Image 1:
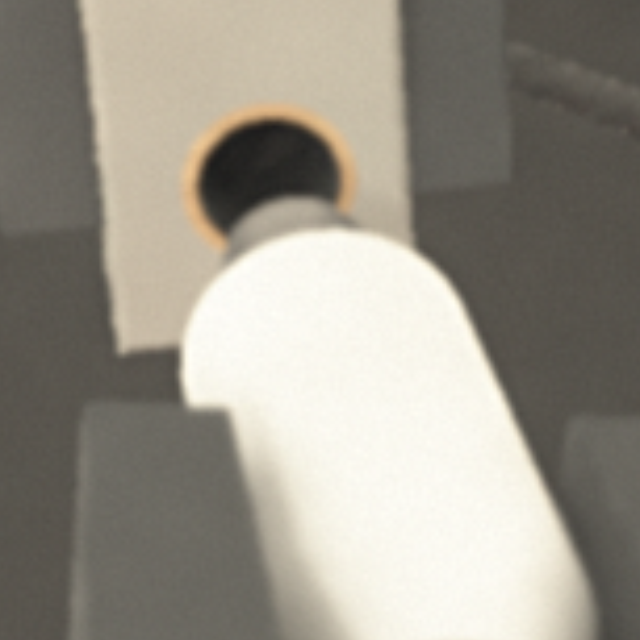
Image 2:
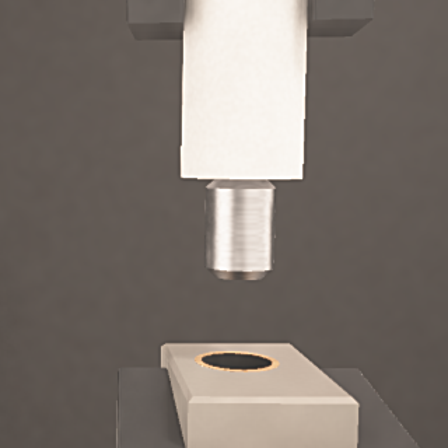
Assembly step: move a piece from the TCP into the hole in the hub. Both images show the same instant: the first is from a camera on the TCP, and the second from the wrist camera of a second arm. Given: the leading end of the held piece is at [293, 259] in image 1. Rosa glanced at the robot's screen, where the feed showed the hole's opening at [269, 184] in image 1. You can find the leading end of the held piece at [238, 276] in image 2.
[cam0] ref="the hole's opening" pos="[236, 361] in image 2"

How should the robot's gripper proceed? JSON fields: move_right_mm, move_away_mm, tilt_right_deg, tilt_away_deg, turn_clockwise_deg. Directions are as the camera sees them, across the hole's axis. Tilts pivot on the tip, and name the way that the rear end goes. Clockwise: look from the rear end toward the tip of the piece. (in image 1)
{"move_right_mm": 0.0, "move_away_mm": 0.0, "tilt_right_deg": 0, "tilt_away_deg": 0, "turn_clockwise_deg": 0}
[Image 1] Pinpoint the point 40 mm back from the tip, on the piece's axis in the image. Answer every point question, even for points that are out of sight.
[406, 611]
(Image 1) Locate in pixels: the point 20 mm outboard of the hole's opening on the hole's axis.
[310, 314]
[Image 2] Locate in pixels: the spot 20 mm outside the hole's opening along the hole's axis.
[239, 221]
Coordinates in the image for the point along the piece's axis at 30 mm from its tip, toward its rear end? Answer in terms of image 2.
[243, 61]
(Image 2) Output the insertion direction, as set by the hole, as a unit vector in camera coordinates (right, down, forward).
[0.00, 1.00, 0.10]
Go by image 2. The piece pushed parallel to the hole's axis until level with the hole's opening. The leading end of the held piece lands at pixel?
[236, 361]
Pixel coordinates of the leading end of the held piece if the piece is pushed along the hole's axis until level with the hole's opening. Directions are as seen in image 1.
[269, 184]
